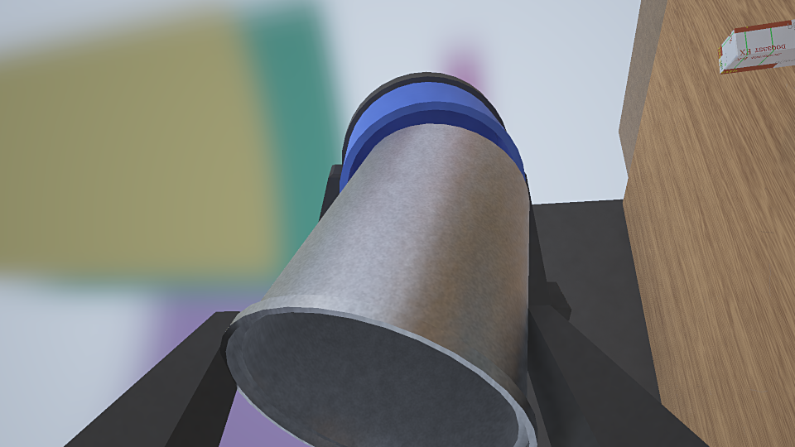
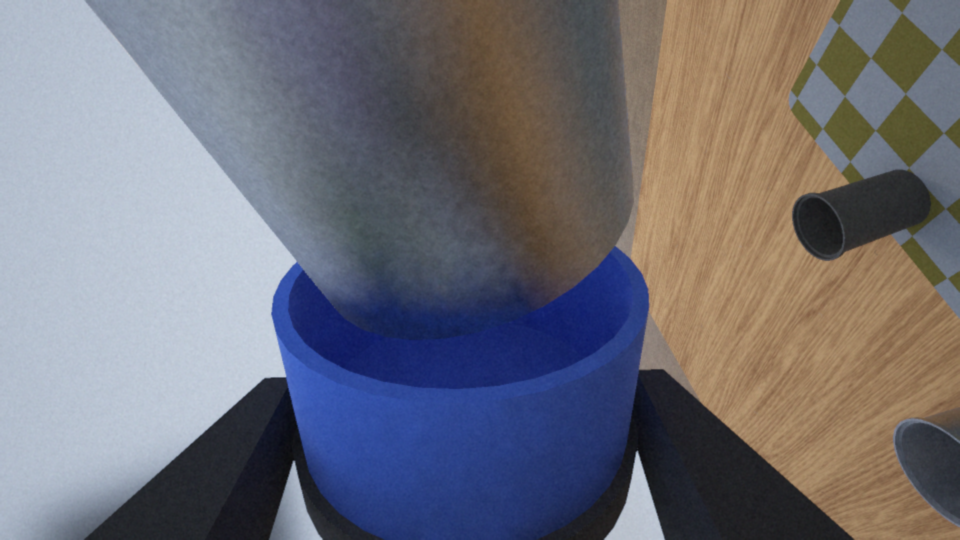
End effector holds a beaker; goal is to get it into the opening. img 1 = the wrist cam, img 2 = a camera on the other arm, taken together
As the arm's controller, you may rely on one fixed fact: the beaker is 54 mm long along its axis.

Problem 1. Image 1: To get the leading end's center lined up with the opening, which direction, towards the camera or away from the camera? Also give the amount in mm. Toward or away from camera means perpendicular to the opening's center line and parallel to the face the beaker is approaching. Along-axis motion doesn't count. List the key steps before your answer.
Image 1: leading end at x=440, y=201, opening at x=432, y=194
Image 2: leading end at x=469, y=214, opening at x=461, y=276
Let g be the gap along the axis, d the offset away from image 1's camera, and s the offset to the right in image 1
s ≈ 1.7 mm
In image 1 it looks 1.9 mm out along the axis: 0.43 g + 0.9 d - 0.02 s = 1.9
In image 2 it looks 7.9 mm out along the axis: 0.87 g - 0.48 d + 0.1 s = 7.9
Solving: g = 8.0 mm, d = -1.7 mm
=> Away, 1.7 mm
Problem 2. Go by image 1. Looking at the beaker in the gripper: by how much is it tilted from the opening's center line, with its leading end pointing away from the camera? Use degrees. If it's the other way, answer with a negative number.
-8
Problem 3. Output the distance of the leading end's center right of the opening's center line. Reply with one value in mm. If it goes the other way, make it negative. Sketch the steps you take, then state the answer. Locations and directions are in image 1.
Leading end at x=440, y=201, opening at x=432, y=194
Gap along the axis ≈ 8.0 mm
Pushed straight in, it lands at x=437, y=187
Its miss has a component of 6.6 px right
Scale that way ≈ 3.9 px/mm
Offset = 6.6 / 3.9 = 1.7 mm
=> 1.7
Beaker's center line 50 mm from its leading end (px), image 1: x=375, y=390
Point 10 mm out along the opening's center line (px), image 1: x=435, y=212
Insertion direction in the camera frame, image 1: [-0.02, -0.48, 0.88]
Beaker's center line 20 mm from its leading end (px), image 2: x=409, y=66
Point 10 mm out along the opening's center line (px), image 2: x=459, y=206
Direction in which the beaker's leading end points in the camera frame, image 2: [0.30, 0.71, 0.63]
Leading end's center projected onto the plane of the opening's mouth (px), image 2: x=471, y=269
